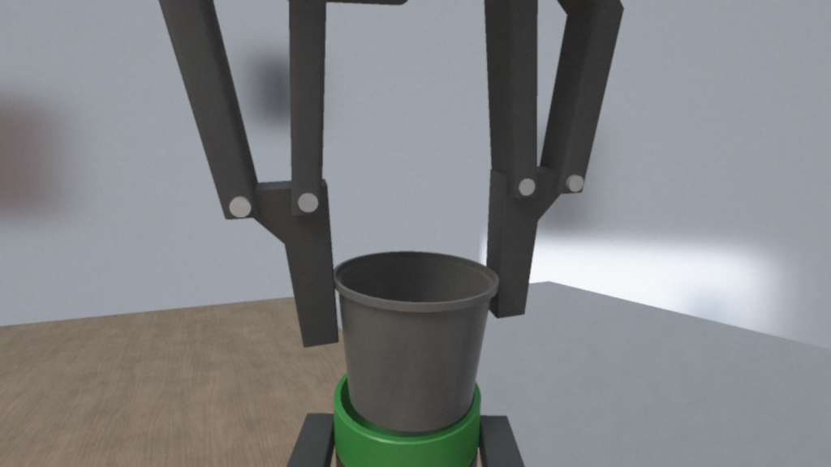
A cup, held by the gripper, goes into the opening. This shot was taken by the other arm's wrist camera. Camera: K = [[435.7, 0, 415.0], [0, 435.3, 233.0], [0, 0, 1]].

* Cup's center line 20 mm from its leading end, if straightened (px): (411, 332)
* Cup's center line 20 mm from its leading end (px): (413, 331)
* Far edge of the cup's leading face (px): (411, 360)

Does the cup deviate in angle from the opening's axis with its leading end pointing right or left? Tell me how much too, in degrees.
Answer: 1° left
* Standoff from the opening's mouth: 3.2 mm
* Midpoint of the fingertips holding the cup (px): (417, 321)
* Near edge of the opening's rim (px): (406, 437)
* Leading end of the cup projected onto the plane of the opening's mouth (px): (410, 399)
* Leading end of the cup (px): (411, 391)
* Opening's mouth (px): (407, 389)
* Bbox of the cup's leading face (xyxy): [349, 360, 472, 431]

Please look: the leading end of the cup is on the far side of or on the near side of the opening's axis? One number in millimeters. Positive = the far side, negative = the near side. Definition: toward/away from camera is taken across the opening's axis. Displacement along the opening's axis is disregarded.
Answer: -5.1

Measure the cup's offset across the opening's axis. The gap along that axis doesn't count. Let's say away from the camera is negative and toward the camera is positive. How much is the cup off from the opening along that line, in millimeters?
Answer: +5.1 mm
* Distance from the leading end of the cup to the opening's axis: 5.2 mm
